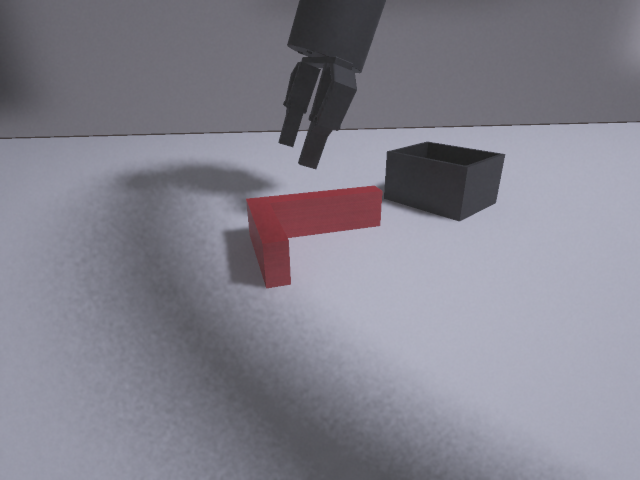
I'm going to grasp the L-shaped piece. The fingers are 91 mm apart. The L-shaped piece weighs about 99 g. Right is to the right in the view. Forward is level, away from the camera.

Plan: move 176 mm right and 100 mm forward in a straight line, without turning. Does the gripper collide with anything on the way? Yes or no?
Yes
